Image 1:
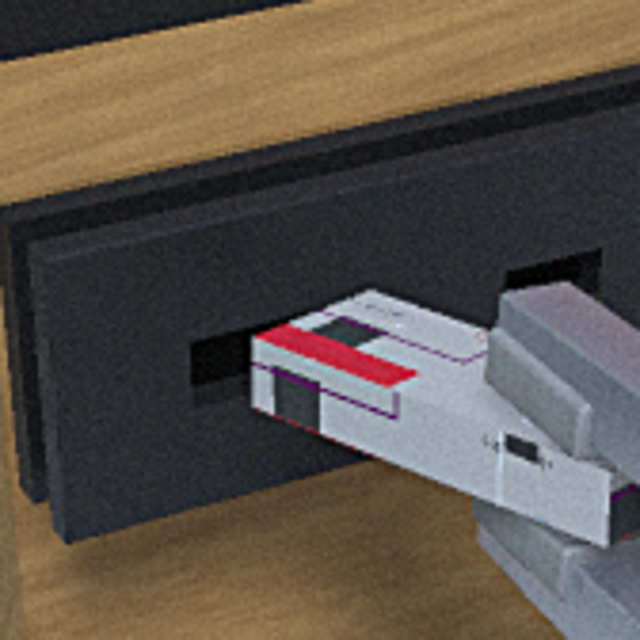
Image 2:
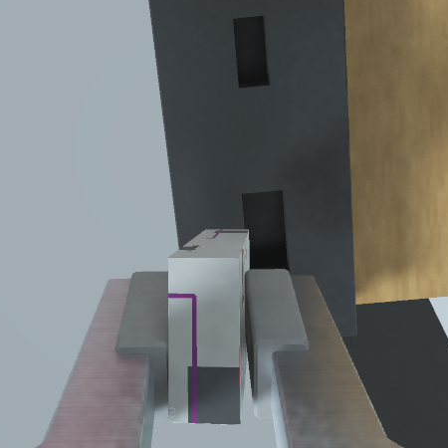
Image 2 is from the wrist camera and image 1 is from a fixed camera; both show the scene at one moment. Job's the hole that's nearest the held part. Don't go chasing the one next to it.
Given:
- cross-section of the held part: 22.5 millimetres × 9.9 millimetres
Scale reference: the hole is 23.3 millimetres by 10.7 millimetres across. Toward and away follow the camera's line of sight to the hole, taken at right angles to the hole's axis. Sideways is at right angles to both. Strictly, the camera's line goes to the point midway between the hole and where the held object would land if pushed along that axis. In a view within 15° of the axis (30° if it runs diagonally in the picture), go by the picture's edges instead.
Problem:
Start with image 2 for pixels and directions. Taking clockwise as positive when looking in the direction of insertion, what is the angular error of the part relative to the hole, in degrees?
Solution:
4°
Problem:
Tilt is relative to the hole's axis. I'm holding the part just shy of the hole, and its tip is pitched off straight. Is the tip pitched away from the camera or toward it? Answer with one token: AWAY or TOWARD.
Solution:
AWAY
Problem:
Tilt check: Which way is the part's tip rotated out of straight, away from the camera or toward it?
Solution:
The tip is rotated 20° away from the camera.
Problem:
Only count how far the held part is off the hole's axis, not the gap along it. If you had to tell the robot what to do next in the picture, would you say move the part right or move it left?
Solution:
I'd say move it right.
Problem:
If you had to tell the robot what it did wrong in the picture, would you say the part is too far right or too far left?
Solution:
I'd say it's too far left.
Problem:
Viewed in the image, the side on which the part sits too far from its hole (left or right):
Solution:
Left
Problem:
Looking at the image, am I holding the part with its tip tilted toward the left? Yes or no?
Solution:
No
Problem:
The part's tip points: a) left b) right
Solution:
b
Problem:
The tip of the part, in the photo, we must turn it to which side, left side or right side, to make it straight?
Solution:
left
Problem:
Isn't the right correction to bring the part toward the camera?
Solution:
Yes
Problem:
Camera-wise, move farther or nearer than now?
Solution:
Nearer
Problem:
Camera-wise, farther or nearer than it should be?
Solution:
Farther
